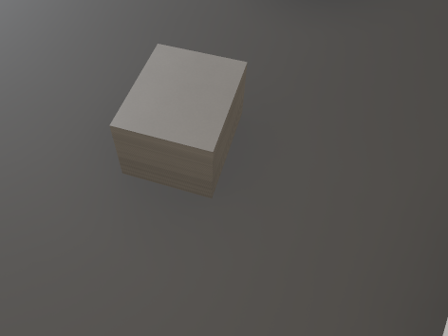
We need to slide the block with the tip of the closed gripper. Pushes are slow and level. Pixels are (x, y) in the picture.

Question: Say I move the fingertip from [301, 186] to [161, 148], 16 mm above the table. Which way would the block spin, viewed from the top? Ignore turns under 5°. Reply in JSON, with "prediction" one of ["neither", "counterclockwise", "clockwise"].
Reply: {"prediction": "clockwise"}
